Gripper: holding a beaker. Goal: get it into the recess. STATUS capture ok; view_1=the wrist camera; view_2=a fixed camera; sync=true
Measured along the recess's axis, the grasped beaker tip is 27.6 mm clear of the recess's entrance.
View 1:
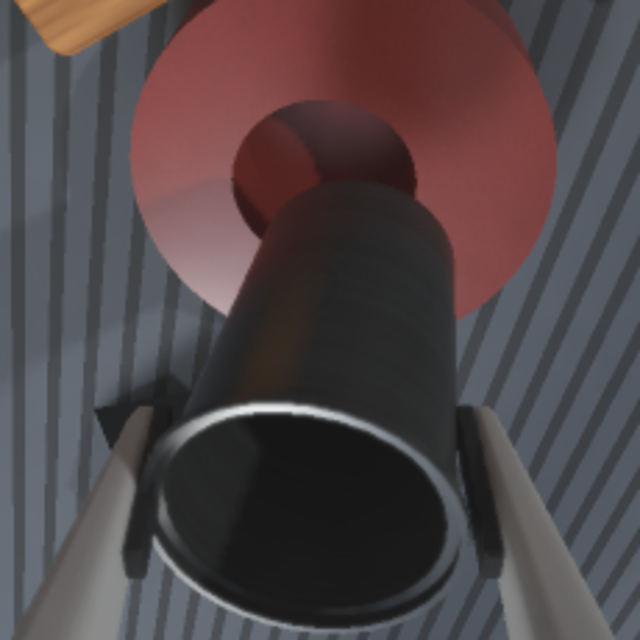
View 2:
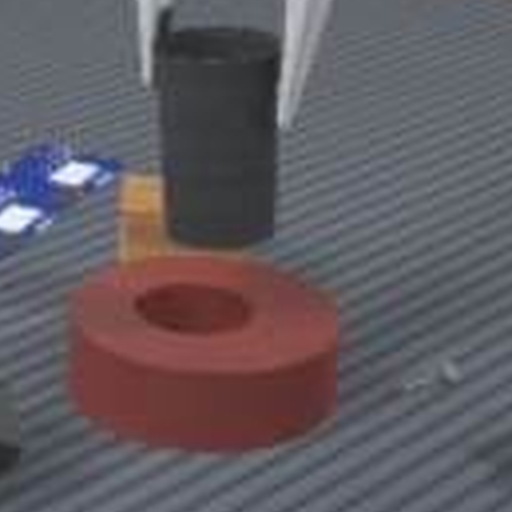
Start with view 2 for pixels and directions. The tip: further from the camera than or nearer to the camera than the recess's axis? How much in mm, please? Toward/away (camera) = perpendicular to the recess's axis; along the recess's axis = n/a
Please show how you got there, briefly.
View 2: tip at (220, 230), recess at (194, 308)
View 1: tip at (357, 266), recess at (323, 186)
Let g be the gap along the axis, d the offset away from view 2's camera, and s the offset to the right in view 2
s ≈ 6.2 mm
In view 2 it looks 23.4 mm out along the axis: 0.91 g + 0.42 d = 23.4
In view 1 it looks 12.8 mm out along the axis: 0.47 g - 0.73 d - 0.49 s = 12.8
Solving: g = 27.5 mm, d = -4.0 mm
Answer: Nearer, 4.0 mm

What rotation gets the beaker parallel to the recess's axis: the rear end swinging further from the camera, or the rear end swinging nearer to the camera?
Nearer

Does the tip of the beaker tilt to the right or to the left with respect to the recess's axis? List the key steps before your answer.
Tip at (220, 230)
50 mm back along its center line: (217, 67)
If it were straight, that would be at (231, 70)
The difference has a component of 13.6 px to the left
At about 3.43 px/mm, that's 13.6 / 3.43 = 4.0 mm
Its rear end leans asin(4.0 / 50) = 5° that way, so its tip points to the right
Answer: Right
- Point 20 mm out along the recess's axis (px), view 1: (317, 239)
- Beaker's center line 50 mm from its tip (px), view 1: (310, 483)
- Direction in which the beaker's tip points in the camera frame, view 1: [0.15, -0.55, 0.82]
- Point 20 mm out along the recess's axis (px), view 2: (198, 247)
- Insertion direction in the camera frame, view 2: [-0.05, 0.95, 0.30]
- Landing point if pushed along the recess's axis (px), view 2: (214, 315)
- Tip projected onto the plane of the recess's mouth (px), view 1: (360, 190)
